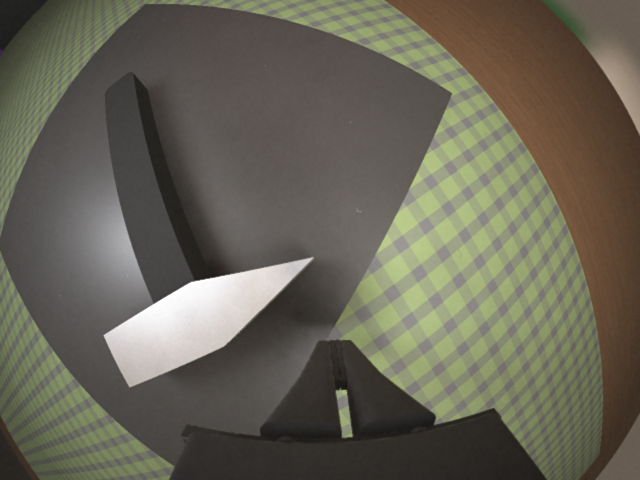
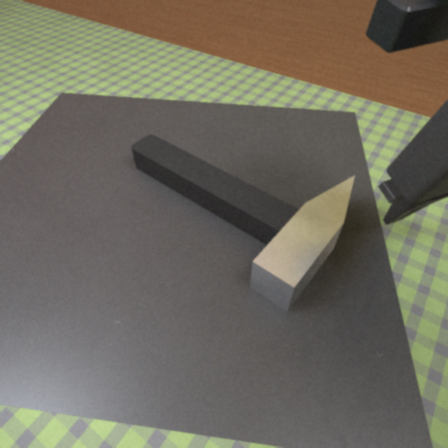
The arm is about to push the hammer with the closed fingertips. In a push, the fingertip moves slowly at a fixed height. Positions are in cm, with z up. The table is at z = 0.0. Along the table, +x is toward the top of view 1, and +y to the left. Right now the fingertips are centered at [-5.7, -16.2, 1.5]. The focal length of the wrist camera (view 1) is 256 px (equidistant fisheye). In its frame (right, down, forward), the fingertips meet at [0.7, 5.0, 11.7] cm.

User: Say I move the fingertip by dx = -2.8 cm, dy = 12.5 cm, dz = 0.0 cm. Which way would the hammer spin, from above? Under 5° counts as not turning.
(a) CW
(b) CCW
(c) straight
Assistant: a

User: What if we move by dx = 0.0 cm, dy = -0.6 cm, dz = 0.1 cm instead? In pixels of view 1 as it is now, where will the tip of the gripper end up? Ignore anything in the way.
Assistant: [347, 344]

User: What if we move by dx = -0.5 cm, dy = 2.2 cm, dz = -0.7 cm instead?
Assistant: [290, 349]

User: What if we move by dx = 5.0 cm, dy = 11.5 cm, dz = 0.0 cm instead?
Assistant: [132, 240]

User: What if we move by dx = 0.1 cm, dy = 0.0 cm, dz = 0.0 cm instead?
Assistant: [333, 341]

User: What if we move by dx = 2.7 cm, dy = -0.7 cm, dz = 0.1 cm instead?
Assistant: [349, 289]

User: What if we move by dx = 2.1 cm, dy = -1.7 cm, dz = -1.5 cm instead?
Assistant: [363, 297]
